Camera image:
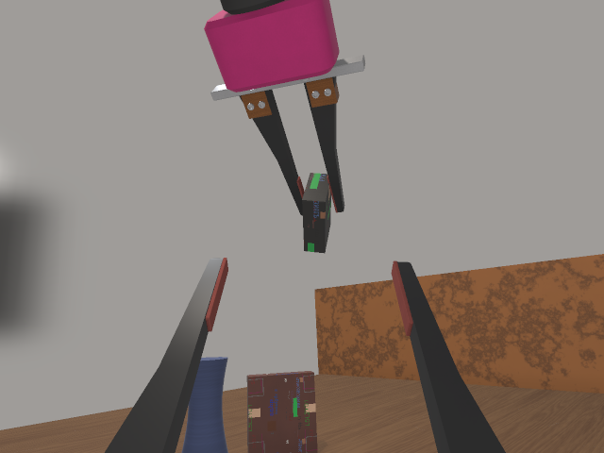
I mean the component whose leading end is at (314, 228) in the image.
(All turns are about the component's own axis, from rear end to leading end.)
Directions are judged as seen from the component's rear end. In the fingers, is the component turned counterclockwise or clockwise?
Counterclockwise
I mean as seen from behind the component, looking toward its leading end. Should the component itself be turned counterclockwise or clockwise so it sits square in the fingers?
Clockwise
